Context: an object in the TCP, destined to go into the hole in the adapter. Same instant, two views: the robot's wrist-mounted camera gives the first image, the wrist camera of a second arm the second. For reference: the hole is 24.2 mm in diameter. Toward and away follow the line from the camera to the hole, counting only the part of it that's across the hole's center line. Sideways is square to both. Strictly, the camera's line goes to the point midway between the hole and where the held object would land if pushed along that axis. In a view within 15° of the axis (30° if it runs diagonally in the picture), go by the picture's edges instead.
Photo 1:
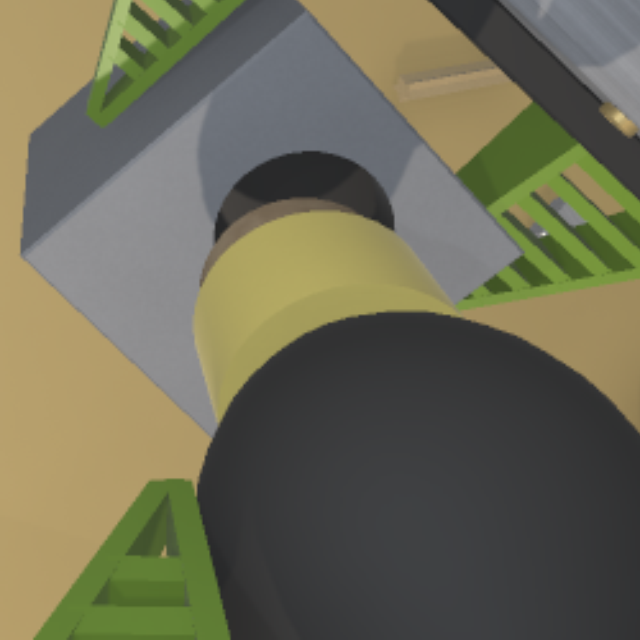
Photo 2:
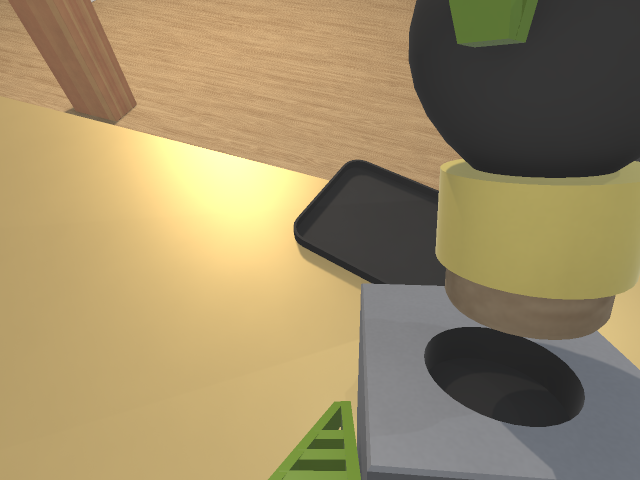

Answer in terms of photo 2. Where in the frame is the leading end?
(519,299)
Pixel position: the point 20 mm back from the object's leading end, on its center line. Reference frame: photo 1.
(348,391)
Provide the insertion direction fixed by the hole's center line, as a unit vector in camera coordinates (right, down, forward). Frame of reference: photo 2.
[0.01, 0.94, 0.34]
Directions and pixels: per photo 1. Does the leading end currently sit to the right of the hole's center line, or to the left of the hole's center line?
Left
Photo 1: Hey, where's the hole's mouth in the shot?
(304,235)
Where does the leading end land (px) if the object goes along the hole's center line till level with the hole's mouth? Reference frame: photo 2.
(507,356)
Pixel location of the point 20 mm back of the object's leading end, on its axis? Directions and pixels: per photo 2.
(537,179)
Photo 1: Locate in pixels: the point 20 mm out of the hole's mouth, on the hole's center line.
(350,319)
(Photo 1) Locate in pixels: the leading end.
(293,281)
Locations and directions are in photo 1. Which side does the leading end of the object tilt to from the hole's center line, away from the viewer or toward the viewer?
Toward
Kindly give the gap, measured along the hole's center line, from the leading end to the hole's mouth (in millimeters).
11
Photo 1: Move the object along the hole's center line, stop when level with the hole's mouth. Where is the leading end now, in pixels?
(272,236)
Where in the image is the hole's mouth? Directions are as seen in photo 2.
(498,367)
